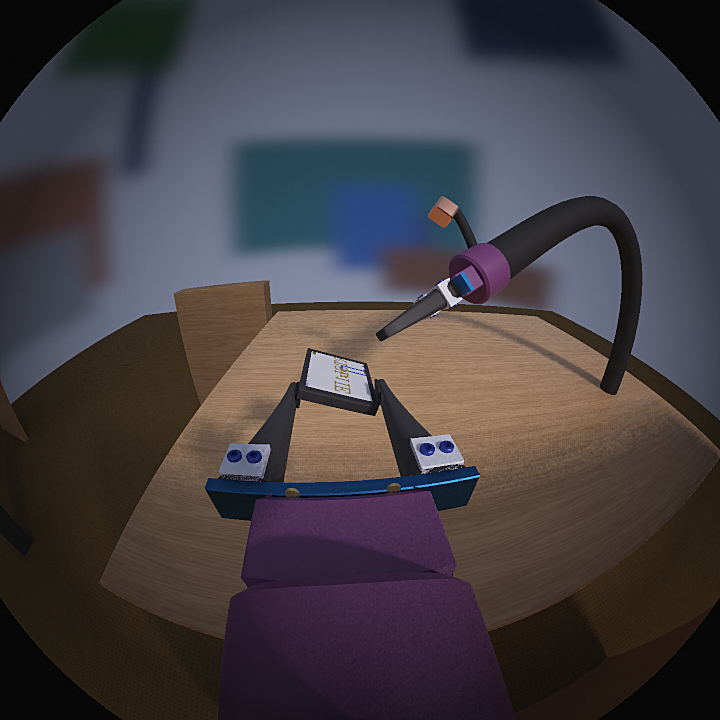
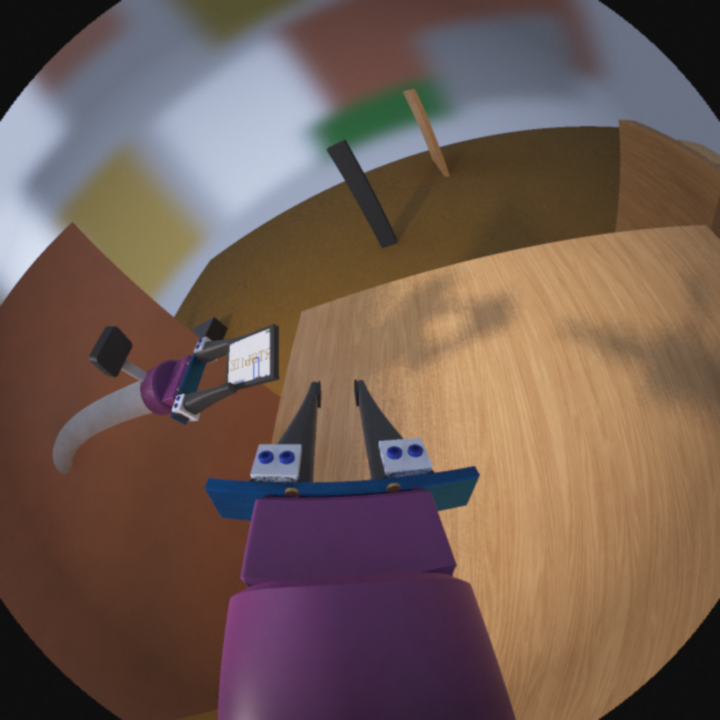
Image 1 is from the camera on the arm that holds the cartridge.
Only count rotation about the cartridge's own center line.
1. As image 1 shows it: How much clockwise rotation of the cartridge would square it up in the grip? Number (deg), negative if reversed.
-18

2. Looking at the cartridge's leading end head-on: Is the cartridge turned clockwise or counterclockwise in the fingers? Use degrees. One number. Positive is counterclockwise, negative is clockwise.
18

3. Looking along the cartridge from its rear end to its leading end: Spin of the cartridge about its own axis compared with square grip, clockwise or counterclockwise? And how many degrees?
Clockwise, 18°
